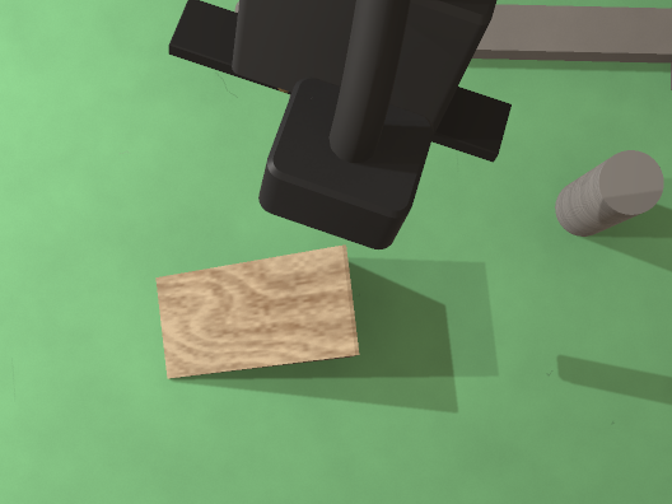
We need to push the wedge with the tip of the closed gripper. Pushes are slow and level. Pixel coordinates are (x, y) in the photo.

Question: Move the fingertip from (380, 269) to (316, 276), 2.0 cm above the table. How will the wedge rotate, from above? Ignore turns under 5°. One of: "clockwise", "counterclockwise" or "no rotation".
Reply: counterclockwise
